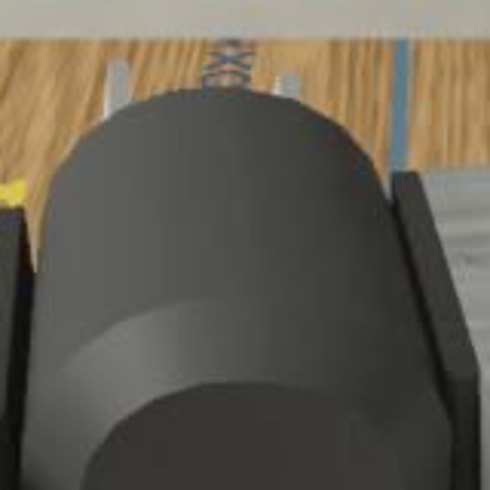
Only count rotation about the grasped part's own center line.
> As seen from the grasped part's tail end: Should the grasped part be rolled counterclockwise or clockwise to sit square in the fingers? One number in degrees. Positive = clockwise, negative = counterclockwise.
-11

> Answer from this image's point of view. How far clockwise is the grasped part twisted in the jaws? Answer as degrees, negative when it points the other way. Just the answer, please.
+11
